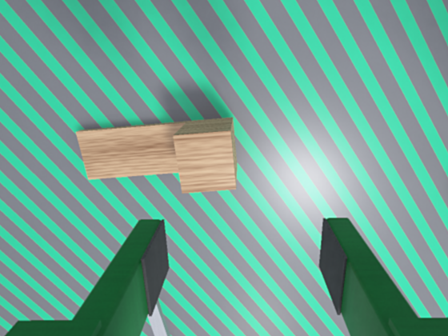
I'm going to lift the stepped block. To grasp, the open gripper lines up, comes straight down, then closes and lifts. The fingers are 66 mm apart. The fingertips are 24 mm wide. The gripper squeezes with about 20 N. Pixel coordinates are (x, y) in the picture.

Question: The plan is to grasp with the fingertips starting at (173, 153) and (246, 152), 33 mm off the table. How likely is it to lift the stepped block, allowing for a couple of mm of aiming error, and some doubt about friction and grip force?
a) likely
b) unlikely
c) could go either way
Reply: a
